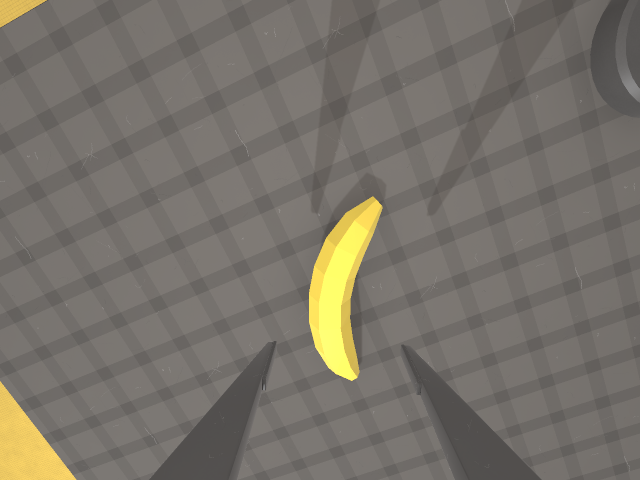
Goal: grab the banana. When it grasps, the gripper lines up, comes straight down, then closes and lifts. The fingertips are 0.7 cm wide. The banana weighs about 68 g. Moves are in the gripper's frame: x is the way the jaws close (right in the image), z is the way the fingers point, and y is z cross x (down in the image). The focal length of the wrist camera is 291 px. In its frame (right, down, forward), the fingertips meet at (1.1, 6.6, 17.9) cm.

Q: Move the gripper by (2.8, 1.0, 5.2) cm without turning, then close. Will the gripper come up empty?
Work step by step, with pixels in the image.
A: Open fingertips: (323, 319) and (418, 322)
Their height above the table: 0.2 cm
Way in: a finger hits the banana at (320, 332).
Answer: Yes

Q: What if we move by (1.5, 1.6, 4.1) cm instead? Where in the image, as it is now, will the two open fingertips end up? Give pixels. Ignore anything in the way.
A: (305, 333) and (405, 336)
